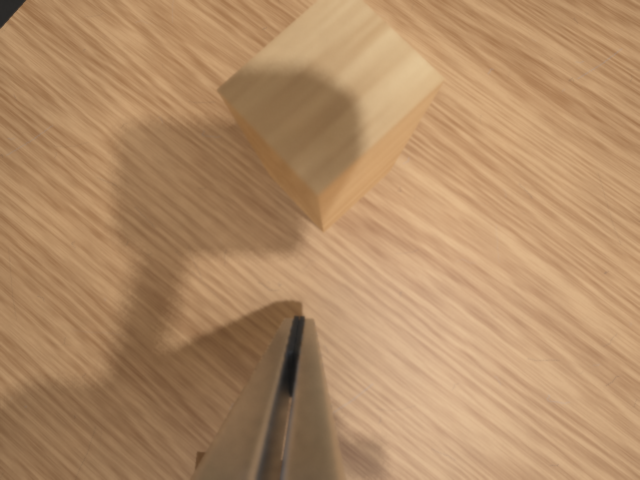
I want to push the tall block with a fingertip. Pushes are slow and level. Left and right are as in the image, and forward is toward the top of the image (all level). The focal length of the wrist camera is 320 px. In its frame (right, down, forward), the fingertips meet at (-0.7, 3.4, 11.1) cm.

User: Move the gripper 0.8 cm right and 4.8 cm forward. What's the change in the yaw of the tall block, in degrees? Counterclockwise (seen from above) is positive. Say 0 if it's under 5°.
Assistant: 0
